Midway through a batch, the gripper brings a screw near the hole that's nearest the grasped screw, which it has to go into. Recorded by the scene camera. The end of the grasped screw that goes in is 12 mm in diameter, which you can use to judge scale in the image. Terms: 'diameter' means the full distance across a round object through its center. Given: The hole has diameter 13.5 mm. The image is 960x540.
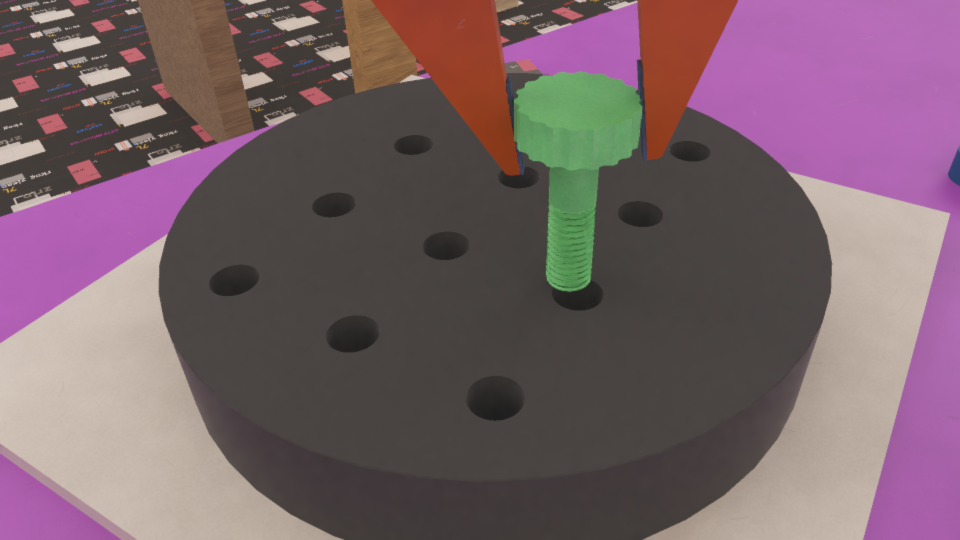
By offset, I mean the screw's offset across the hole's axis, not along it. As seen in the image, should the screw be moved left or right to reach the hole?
Right

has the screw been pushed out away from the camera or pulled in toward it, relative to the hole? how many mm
pushed out away from the camera, 4 mm

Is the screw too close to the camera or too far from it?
Too far
